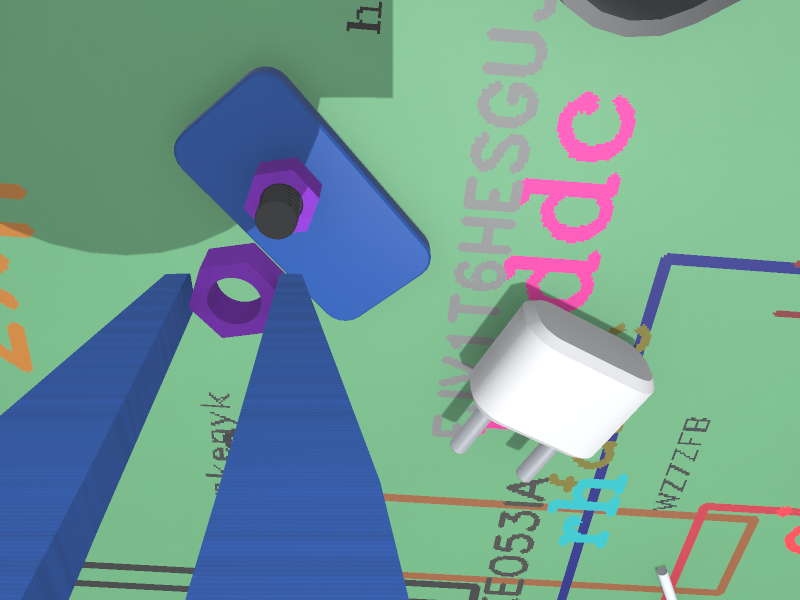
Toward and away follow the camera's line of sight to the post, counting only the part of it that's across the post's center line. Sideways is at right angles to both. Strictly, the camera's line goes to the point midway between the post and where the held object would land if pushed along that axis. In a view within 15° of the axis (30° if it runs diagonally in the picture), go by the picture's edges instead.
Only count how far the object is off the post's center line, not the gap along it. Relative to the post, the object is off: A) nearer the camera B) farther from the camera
B
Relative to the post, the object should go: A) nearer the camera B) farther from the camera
A
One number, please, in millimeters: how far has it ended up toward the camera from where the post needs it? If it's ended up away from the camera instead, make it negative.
-2.5 mm
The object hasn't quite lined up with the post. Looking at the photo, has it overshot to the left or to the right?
It has overshot to the left.
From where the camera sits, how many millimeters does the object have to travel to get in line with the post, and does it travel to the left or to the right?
2.1 mm, to the right
